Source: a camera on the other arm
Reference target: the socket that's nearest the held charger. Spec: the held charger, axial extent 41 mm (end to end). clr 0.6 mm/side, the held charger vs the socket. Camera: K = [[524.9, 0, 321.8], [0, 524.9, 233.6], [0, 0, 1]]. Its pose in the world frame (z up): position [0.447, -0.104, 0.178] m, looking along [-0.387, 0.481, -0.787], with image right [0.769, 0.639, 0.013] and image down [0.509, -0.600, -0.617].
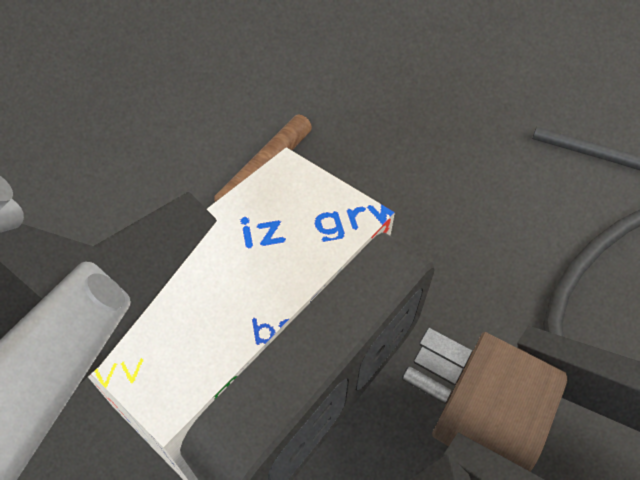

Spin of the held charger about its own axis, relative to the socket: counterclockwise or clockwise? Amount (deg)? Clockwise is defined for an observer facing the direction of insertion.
0°
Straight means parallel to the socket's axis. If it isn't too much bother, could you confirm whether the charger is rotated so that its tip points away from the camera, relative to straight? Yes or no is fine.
No
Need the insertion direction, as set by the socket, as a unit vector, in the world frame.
[-1.00, 0.00, 0.00]
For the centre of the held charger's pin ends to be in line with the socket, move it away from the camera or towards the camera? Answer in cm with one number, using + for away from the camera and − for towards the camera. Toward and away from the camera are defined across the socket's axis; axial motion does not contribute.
-0.18
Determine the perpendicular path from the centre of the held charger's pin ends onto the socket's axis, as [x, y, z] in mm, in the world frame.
[0.0, -0.8, 1.6]
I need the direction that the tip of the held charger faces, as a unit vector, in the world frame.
[-0.99, -0.13, -0.01]
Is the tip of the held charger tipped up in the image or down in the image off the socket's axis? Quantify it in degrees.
down, 7°
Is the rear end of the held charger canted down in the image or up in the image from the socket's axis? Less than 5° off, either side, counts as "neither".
up
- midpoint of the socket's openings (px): (389, 340)
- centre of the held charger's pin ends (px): (413, 357)
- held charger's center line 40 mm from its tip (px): (536, 426)
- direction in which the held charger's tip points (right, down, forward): [-0.84, -0.42, 0.33]
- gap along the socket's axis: 0.89 cm
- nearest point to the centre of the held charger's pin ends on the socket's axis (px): (412, 357)
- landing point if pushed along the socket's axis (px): (390, 341)
